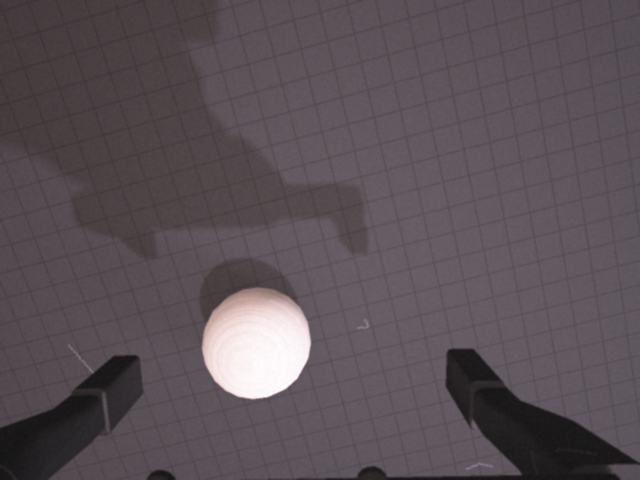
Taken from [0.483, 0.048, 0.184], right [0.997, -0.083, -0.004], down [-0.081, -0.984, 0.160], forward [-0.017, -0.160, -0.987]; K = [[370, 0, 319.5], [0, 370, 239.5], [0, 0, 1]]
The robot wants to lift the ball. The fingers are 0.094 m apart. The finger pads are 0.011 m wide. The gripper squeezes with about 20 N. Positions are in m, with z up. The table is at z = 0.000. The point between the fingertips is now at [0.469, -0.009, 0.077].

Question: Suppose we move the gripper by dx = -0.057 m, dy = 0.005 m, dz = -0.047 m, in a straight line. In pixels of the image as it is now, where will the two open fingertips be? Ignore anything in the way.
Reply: [62, 317] and [277, 312]

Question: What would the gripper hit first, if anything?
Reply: The ball
